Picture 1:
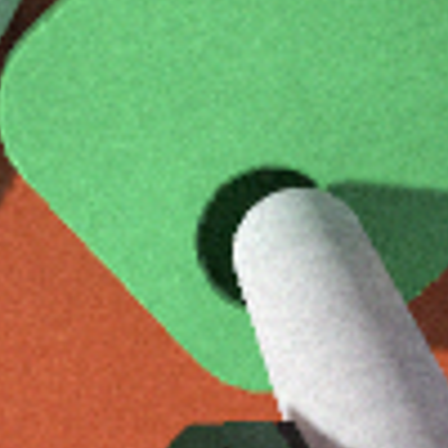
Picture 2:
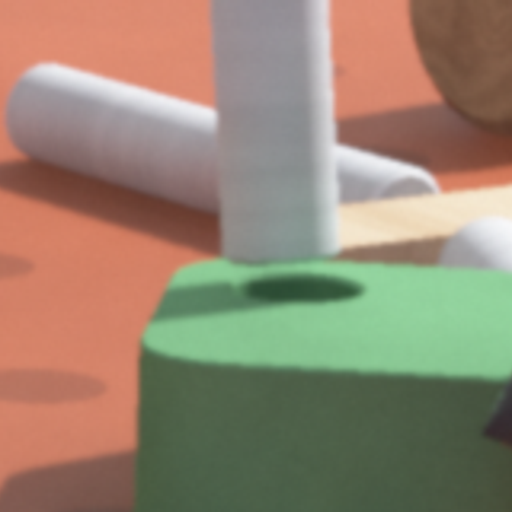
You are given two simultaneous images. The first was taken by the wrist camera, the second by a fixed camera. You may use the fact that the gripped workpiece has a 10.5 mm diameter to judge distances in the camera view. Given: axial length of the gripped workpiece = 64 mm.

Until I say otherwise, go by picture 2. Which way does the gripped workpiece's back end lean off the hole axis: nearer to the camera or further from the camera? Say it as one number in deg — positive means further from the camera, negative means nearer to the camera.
7

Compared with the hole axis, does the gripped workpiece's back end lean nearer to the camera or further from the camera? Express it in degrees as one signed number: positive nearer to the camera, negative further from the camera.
-7

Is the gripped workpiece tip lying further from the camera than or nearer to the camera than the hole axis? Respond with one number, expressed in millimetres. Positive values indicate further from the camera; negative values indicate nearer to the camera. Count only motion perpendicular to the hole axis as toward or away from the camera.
-0.9

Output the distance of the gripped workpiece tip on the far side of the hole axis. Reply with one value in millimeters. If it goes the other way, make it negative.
-0.9

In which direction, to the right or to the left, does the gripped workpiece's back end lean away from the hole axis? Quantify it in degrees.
left, 5°
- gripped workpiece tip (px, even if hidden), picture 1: (297, 248)
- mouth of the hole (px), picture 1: (273, 240)
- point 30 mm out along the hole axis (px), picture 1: (335, 311)
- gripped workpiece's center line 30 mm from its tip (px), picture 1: (358, 389)
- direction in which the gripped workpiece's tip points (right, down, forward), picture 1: [0.04, -0.35, 0.94]
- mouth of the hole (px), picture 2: (296, 287)
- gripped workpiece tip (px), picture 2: (282, 260)
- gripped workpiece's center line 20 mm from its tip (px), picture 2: (270, 36)
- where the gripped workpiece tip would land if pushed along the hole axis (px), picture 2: (280, 289)
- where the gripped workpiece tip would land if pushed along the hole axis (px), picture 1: (293, 242)

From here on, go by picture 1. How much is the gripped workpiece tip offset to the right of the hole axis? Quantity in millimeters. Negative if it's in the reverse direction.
1.6
